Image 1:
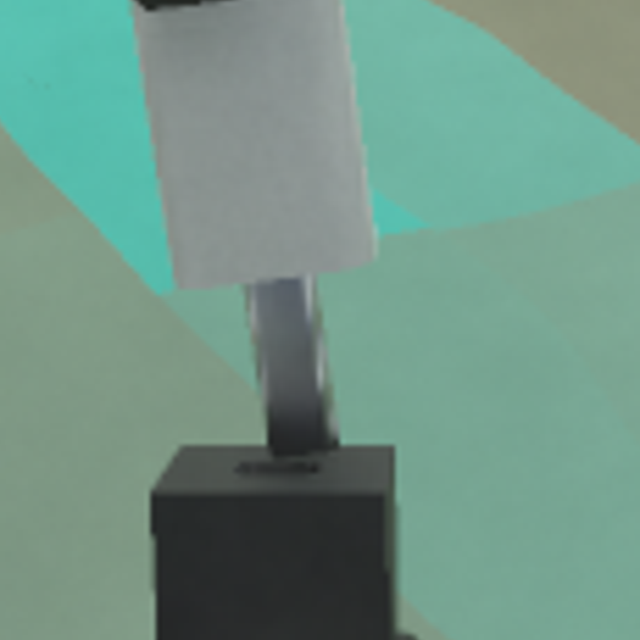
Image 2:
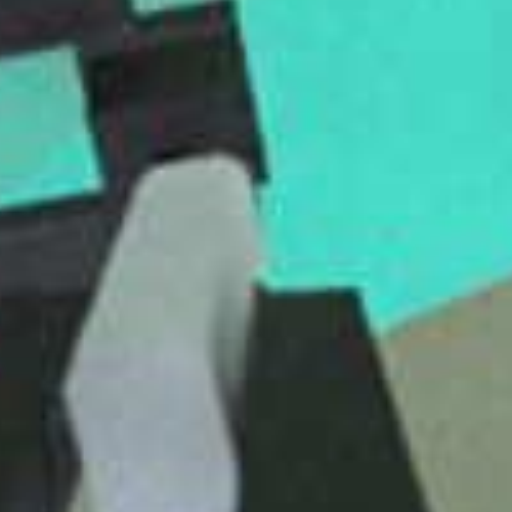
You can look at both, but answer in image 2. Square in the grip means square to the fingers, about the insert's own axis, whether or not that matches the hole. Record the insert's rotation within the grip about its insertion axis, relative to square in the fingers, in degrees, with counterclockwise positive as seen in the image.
+10°
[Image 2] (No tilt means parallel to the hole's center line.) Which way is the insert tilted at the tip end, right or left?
Right
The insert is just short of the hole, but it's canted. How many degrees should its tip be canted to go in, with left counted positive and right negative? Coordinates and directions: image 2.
+6°
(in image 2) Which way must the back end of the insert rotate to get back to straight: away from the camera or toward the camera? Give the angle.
Away from the camera, 6°
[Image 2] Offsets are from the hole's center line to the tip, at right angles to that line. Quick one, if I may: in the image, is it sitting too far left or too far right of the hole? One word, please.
right
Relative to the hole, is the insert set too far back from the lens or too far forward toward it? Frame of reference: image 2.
Too far back from the lens, 1.0 mm.
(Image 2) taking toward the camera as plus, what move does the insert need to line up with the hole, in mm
+1.0 mm
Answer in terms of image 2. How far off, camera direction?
1.0 mm too far from the camera.
